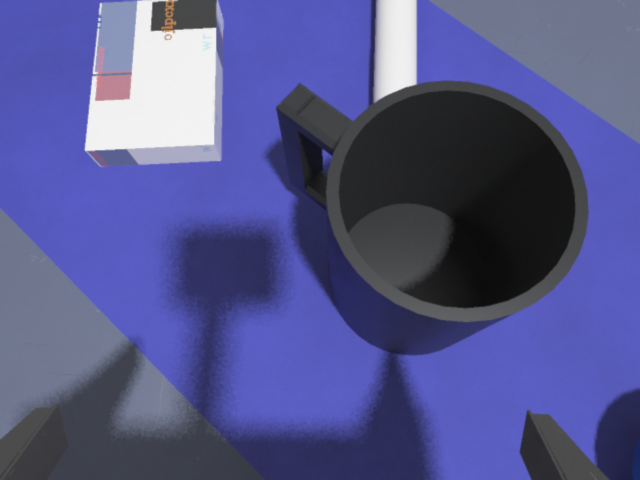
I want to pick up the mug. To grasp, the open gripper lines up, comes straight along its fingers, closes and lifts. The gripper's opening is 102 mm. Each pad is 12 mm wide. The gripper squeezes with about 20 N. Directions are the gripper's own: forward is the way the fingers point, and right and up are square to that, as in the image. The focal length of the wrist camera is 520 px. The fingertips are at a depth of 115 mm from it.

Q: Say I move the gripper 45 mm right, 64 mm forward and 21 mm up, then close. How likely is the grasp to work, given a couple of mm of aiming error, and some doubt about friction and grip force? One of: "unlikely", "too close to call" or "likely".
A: likely

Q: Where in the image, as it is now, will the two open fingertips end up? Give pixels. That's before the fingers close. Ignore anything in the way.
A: [286, 232] and [609, 234]

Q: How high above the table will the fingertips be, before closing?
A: 71 mm

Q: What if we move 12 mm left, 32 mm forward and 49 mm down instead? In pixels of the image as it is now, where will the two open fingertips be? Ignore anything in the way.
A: [104, 474] and [427, 479]
